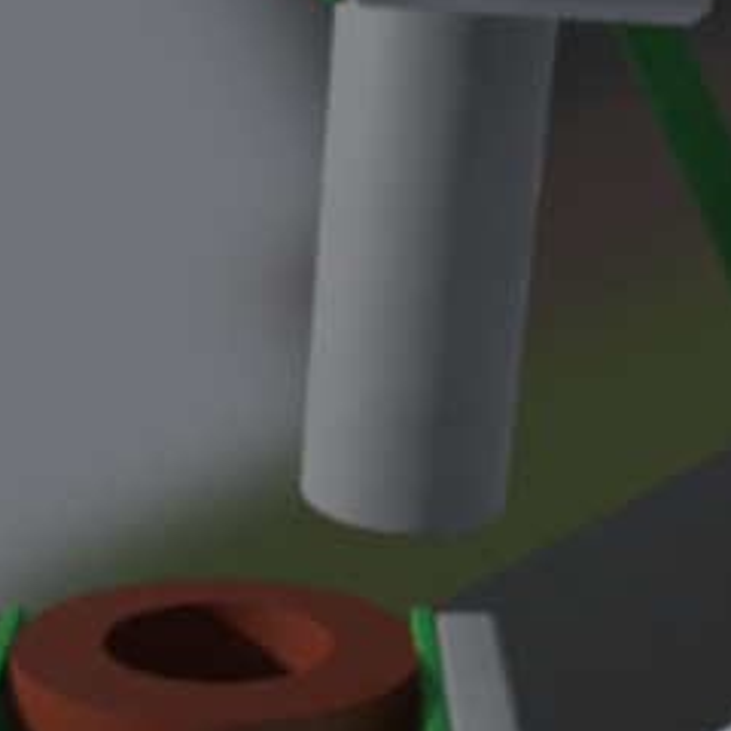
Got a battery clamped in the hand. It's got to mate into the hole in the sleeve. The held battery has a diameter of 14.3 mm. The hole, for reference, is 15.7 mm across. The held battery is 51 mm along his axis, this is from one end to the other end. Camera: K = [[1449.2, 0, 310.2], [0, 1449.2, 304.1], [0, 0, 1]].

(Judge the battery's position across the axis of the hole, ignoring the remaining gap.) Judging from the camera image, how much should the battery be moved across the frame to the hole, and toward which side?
12.4 mm toward the left

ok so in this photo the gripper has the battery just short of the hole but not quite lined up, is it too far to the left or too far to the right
too far to the right

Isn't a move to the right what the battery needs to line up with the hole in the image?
No

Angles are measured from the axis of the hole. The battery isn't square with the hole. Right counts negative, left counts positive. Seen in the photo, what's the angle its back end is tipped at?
-2°

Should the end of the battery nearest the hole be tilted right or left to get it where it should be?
right

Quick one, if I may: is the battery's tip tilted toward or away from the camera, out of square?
Away

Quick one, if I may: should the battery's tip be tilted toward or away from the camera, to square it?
Toward

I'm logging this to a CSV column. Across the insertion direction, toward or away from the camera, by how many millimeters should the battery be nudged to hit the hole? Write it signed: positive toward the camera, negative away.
4.7

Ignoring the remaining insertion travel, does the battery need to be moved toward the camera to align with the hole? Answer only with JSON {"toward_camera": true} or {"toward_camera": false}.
{"toward_camera": true}

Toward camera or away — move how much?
4.7 mm toward the camera.
